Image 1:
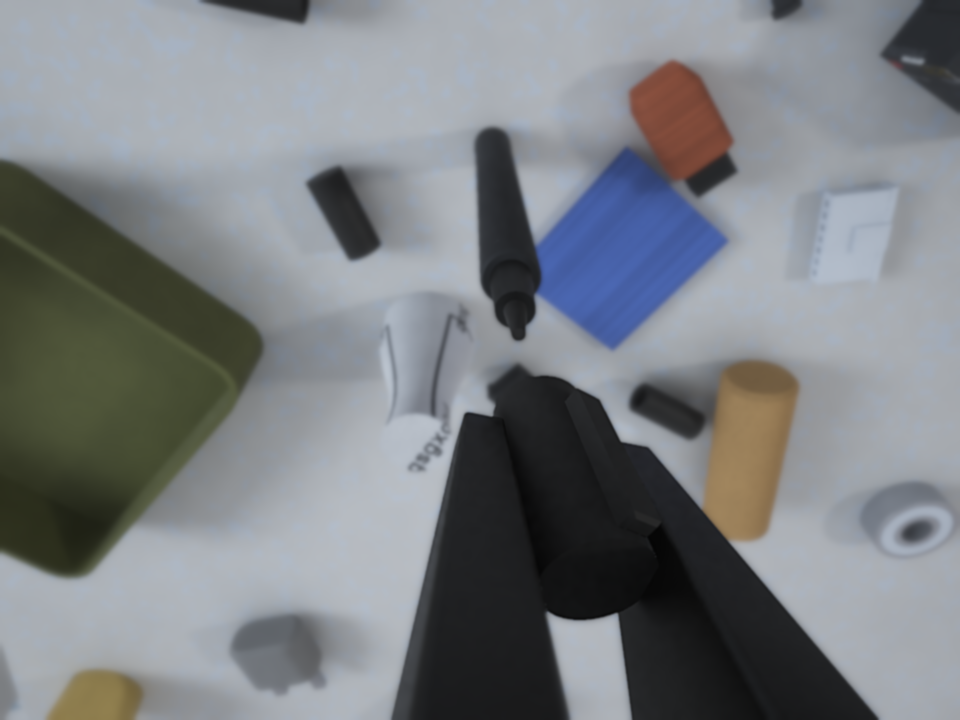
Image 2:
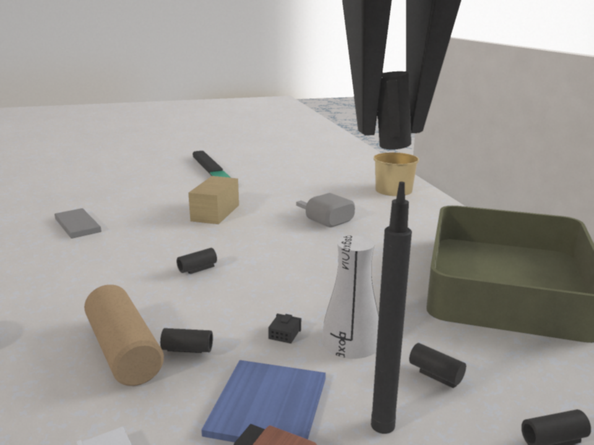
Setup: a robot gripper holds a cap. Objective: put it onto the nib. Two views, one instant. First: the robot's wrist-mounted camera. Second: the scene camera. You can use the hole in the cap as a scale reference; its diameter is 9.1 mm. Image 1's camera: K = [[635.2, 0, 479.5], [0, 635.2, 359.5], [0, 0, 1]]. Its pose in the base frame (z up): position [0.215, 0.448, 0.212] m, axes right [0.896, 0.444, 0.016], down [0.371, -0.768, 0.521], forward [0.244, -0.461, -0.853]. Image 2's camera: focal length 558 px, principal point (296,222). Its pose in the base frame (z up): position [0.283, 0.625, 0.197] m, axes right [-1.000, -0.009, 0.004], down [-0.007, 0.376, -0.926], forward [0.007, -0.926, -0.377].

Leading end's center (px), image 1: (537,412)
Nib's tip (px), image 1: (518,335)
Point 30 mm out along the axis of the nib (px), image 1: (536,462)
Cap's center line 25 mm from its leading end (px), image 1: (588,556)
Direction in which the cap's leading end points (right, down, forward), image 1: [-0.14, -0.54, 0.83]
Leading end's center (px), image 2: (395,145)
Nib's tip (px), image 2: (401,182)
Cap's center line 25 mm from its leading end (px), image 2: (391,82)
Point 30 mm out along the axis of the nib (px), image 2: (407,108)
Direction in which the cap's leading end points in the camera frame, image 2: [0.12, 0.91, 0.40]
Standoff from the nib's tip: 15 mm
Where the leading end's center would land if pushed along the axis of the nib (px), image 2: (392,180)
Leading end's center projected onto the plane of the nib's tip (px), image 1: (528,356)
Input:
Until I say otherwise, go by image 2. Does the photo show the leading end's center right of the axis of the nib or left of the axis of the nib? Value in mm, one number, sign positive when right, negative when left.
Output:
-4
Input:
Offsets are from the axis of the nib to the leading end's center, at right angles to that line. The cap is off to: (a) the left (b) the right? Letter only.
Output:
a
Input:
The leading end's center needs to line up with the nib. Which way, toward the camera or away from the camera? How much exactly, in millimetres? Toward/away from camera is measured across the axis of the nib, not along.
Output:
Toward, 2 mm
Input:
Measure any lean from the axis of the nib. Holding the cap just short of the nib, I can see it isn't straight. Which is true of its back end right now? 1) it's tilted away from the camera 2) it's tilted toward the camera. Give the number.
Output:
2
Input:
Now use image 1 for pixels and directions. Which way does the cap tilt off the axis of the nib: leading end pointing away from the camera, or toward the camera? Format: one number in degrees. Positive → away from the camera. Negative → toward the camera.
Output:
-3
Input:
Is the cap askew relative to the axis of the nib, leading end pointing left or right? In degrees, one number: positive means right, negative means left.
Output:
-7
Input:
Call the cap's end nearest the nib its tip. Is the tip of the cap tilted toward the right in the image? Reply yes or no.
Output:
no
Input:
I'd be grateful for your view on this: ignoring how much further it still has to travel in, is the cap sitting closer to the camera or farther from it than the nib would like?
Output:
farther
